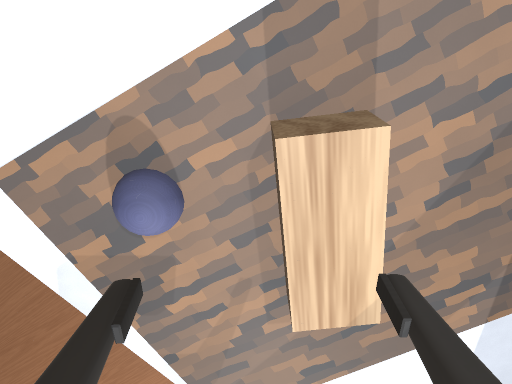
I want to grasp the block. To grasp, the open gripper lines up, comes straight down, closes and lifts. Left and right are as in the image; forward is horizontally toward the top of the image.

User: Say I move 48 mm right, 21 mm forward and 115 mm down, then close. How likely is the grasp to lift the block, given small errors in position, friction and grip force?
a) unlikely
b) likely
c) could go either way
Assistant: c

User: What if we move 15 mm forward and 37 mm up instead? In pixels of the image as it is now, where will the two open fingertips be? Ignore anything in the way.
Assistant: (83, 347) and (445, 339)

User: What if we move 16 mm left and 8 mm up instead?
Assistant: (81, 305) and (334, 300)

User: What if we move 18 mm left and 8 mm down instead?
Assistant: (95, 270) and (315, 266)

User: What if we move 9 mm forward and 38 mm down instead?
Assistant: (165, 206) and (349, 204)
